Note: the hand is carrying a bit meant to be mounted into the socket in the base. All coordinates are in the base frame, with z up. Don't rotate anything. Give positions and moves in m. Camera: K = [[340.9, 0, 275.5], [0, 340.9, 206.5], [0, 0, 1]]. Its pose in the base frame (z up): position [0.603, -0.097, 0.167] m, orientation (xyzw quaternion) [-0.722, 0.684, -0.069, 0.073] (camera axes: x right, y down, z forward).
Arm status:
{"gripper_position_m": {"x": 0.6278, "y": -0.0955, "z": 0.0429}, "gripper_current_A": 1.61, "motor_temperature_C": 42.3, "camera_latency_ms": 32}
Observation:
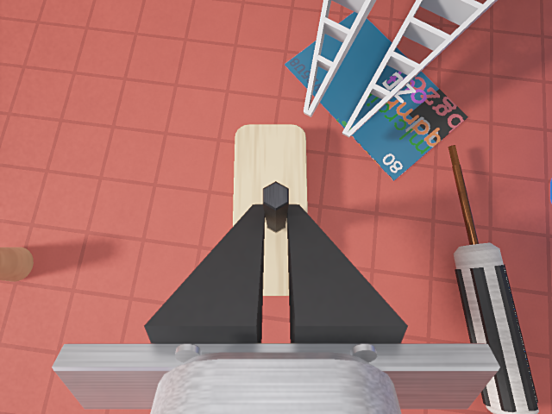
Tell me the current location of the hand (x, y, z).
{"x": 0.6278, "y": -0.0955, "z": 0.0429}

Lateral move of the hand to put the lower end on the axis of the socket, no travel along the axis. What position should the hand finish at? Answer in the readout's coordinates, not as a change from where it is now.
{"x": 0.6279, "y": -0.0955, "z": 0.0429}

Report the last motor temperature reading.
42.3 C

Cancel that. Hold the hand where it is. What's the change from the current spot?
{"x": 0.0000, "y": 0.0000, "z": 0.0000}
